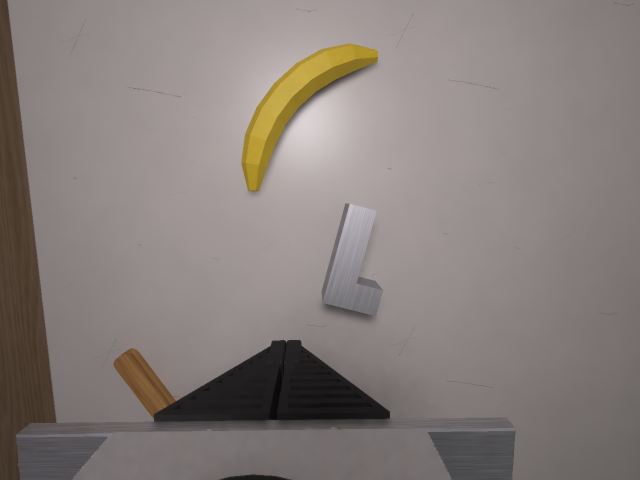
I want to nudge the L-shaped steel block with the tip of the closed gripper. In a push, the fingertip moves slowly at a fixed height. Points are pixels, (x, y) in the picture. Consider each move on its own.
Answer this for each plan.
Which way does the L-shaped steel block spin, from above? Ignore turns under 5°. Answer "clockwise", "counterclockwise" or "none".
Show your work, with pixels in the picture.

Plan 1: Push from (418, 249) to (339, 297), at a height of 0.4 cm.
Center of mass: (350, 262)
Looking along the push, its line passes 2.4 cm left of the center of mass.
Pushing on the left turns it clockwise.
Answer: clockwise

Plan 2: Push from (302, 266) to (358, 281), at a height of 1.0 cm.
Center of mass: (350, 262)
Looking along the push, its line passes 1.4 cm right of the center of mass.
Pushing on the right turns it counterclockwise.
Answer: counterclockwise

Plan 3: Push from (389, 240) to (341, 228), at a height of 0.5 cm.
Center of mass: (350, 262)
Looking along the push, its line passes 2.6 cm right of the center of mass.
Pushing on the right turns it counterclockwise.
Answer: counterclockwise

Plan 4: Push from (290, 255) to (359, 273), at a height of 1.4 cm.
Center of mass: (350, 262)
Looking along the push, its line passes 0.7 cm right of the center of mass.
Pushing on the right turns it counterclockwise.
Answer: counterclockwise

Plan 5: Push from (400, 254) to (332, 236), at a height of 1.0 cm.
Center of mass: (350, 262)
Looking along the push, its line passes 1.7 cm right of the center of mass.
Pushing on the right turns it counterclockwise.
Answer: counterclockwise

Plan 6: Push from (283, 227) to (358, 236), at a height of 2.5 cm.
Center of mass: (350, 262)
Looking along the push, its line passes 2.3 cm left of the center of mass.
Pushing on the left turns it clockwise.
Answer: clockwise

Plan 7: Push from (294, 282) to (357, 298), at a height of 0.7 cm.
Center of mass: (350, 262)
Looking along the push, its line passes 3.0 cm right of the center of mass.
Pushing on the right turns it counterclockwise.
Answer: counterclockwise

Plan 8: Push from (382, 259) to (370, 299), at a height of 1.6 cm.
Center of mass: (350, 262)
Looking along the push, its line passes 2.5 cm left of the center of mass.
Pushing on the left turns it clockwise.
Answer: clockwise
